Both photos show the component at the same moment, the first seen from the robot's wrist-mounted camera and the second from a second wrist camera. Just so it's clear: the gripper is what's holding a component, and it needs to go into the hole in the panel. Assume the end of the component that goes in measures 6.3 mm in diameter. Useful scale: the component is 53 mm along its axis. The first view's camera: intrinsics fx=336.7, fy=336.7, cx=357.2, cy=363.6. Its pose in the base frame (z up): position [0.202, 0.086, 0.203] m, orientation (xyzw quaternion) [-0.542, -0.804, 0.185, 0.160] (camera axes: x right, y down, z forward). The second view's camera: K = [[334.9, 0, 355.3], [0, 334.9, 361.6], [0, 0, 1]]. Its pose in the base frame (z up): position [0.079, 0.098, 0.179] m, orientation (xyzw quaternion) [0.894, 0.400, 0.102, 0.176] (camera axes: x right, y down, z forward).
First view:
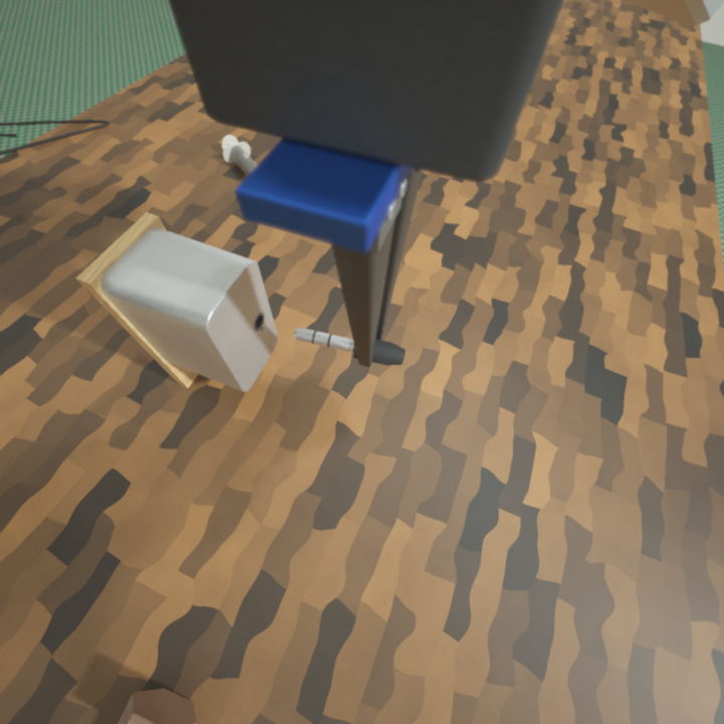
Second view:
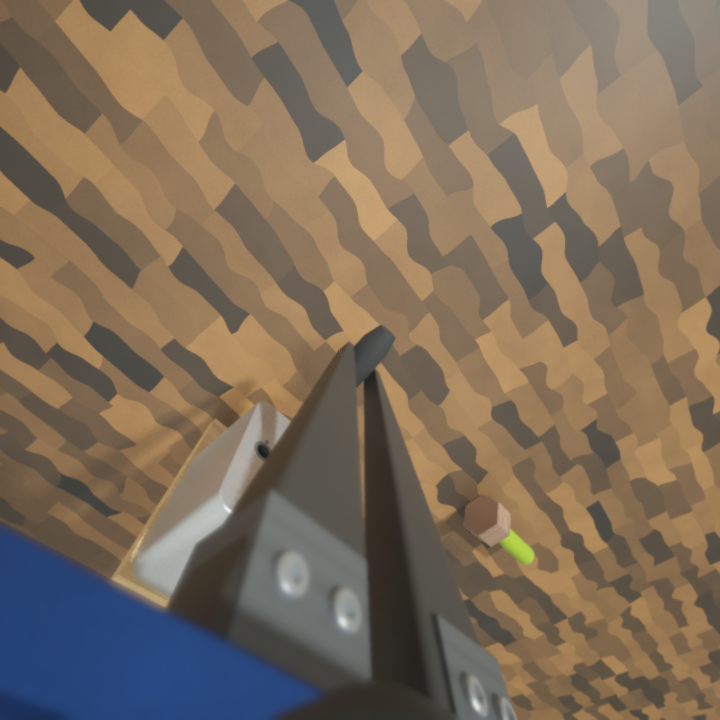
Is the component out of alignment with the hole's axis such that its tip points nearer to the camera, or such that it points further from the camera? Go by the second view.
further
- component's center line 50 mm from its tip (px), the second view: (382, 337)
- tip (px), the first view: (295, 333)
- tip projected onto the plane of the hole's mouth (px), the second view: (263, 457)
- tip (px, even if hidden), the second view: (299, 429)
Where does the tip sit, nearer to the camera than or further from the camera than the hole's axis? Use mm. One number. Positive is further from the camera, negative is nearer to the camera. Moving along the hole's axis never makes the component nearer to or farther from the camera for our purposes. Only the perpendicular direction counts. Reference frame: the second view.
-2.9
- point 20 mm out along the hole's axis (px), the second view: (297, 424)
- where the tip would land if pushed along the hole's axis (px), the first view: (257, 318)
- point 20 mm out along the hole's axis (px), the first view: (295, 335)
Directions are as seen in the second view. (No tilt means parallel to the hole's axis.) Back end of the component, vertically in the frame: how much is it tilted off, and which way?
8°, up
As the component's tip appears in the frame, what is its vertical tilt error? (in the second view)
Tip tilted down
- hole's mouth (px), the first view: (259, 321)
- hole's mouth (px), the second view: (263, 451)
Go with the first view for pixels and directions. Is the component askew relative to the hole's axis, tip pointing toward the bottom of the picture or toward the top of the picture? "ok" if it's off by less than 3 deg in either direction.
down
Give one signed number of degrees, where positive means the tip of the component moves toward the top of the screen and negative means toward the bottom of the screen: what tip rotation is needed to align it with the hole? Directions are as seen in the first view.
7
